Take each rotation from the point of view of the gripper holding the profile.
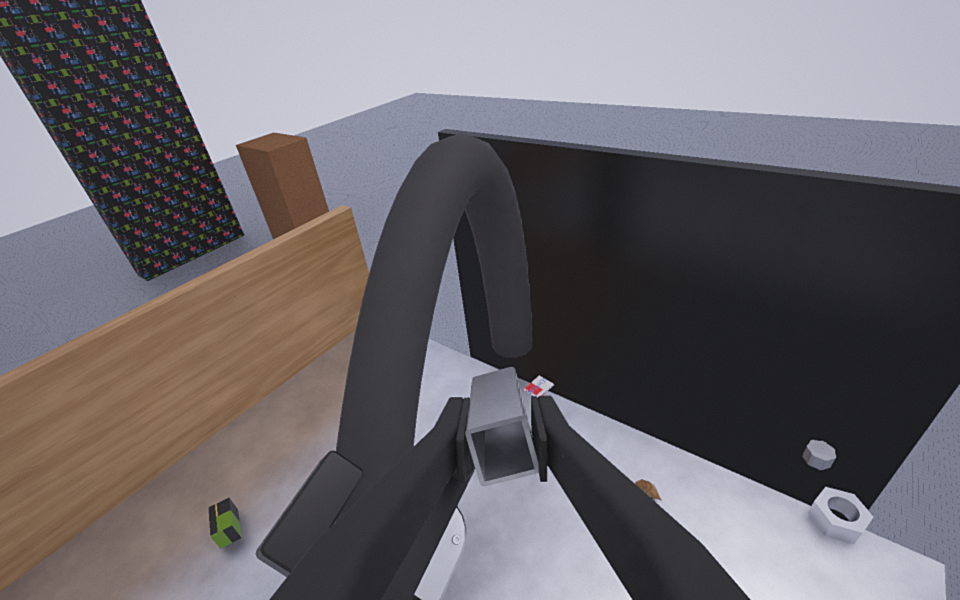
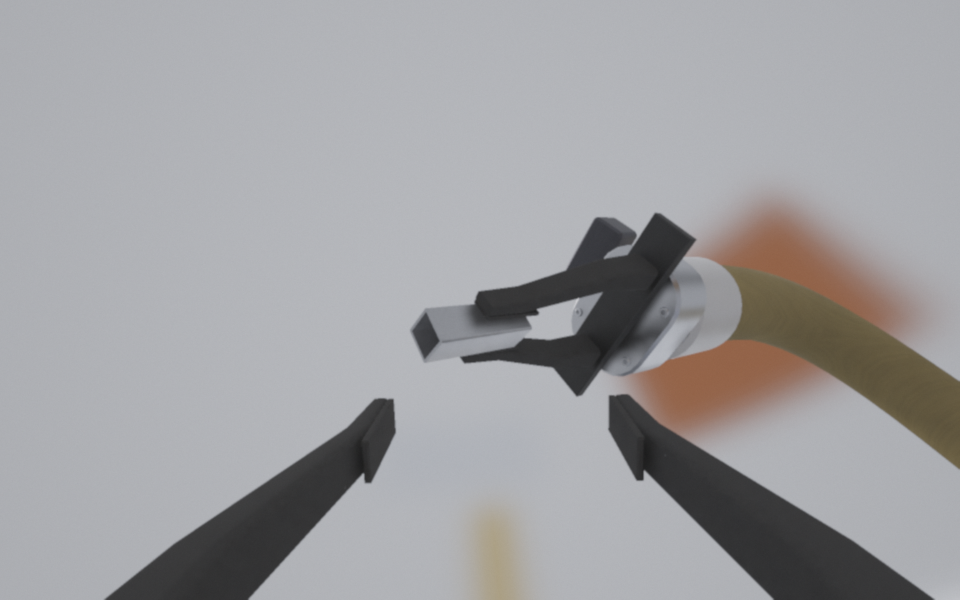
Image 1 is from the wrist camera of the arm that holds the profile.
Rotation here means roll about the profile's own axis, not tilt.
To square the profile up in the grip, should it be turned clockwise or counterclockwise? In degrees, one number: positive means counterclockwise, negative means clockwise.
-14
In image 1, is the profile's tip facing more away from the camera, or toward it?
away
